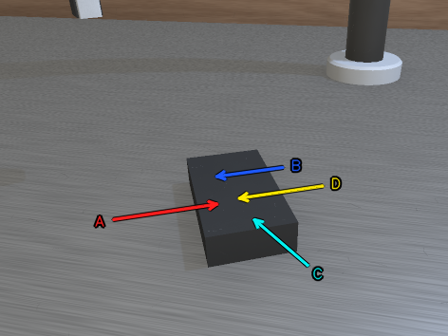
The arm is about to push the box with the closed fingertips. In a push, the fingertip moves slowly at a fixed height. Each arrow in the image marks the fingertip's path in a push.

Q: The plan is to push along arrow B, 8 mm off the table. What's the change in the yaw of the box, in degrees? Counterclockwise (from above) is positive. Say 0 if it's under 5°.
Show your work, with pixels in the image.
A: The push goes from [282, 167] to [217, 176].
In the image, it goes mostly left.
The center of mass is at [236, 200].
The push's line passes above the center of mass.
Pushing left, above the center of mass, turns it counterclockwise.
Answer: 34
